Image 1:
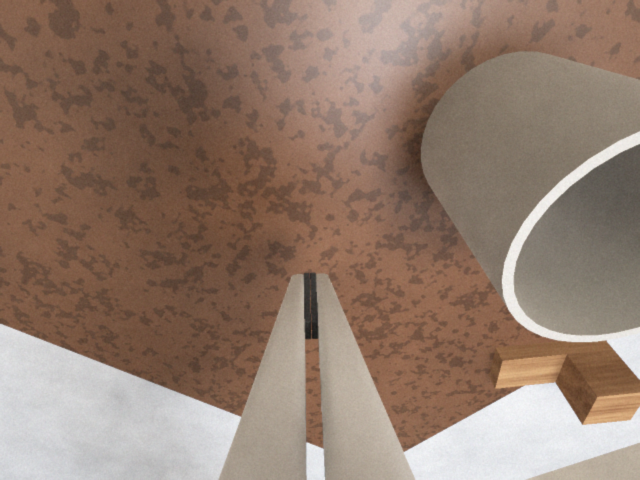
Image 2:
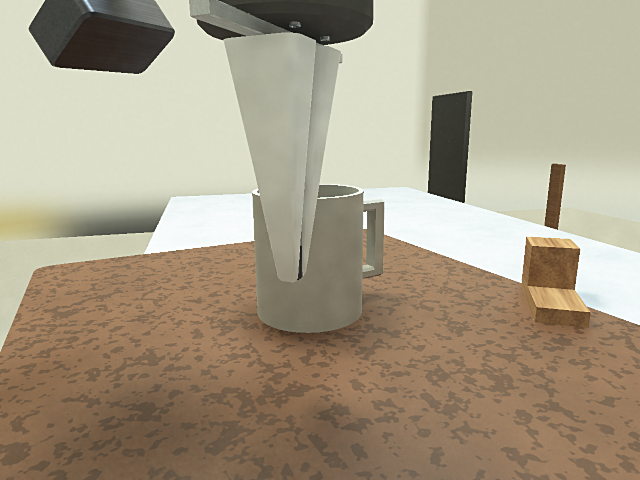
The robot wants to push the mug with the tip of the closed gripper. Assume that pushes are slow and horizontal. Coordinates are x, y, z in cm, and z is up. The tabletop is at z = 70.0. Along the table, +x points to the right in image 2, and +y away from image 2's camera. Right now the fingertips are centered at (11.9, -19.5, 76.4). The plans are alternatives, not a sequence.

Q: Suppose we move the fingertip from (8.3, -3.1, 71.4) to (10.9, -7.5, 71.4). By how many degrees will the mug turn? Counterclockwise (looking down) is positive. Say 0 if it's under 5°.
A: 26

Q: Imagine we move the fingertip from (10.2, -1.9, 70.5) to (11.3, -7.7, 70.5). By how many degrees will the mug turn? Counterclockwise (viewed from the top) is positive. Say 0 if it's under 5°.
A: 35

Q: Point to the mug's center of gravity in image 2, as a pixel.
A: (315, 259)

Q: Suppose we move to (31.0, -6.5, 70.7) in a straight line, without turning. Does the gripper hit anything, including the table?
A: Yes

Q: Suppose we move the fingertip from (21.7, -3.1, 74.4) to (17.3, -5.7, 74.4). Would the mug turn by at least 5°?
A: No

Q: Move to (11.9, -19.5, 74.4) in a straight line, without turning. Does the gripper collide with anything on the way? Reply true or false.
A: false

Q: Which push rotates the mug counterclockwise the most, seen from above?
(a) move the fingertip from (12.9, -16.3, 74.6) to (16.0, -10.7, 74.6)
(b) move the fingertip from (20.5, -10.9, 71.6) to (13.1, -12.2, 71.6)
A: (a)
